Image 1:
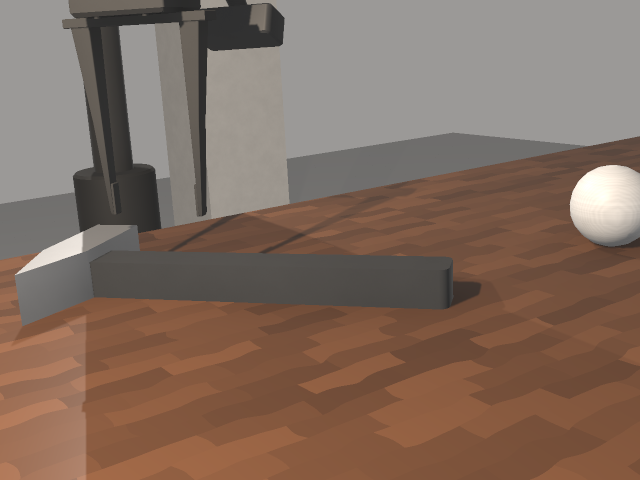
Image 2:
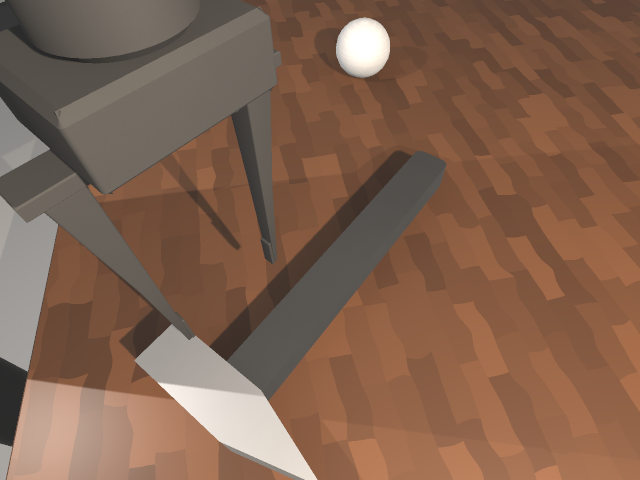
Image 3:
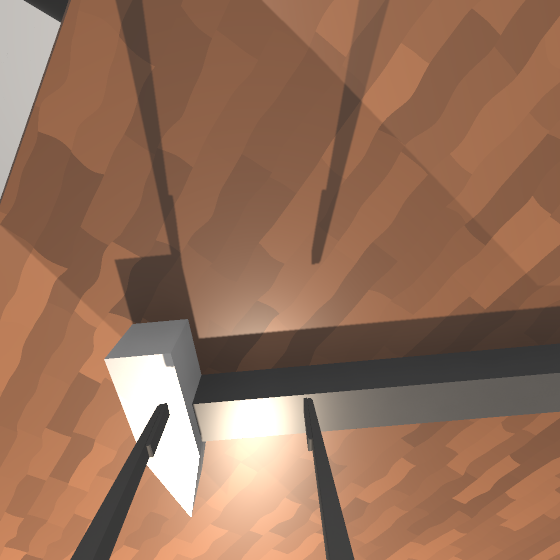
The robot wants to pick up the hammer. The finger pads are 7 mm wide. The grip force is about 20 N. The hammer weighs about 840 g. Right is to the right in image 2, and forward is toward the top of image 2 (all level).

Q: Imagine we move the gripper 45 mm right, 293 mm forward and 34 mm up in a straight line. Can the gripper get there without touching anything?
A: Yes.
